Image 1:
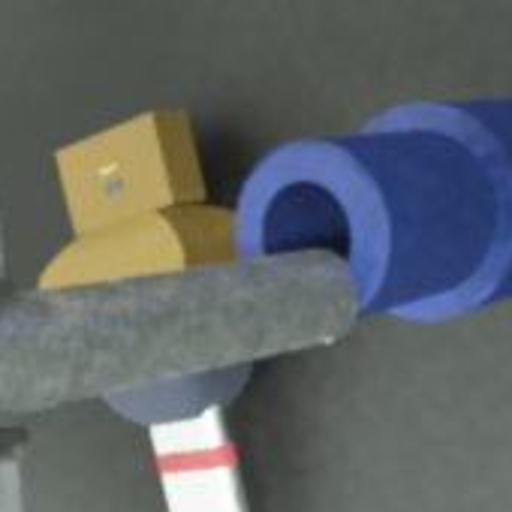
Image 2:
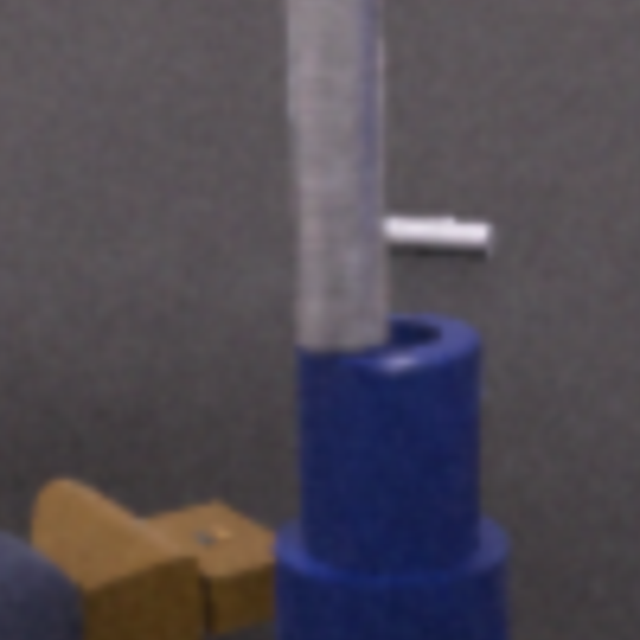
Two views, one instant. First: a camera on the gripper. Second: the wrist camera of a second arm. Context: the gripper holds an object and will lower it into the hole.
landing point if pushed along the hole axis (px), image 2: (342, 346)
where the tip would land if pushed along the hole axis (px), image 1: (325, 294)
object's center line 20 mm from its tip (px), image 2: (334, 45)
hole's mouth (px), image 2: (388, 334)
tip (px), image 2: (342, 340)
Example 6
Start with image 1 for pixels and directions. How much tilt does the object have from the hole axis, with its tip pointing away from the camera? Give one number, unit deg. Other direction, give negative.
-5
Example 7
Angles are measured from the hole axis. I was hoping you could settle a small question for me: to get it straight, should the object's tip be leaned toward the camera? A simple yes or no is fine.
No
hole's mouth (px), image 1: (305, 236)
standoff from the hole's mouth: 0.4 mm
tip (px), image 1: (321, 295)
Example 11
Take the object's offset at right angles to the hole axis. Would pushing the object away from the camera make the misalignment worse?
No
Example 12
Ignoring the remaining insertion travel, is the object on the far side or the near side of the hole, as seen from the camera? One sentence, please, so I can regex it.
It is on the near side.
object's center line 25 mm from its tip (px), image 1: (21, 351)
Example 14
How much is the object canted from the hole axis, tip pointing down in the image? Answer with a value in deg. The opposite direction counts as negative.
2
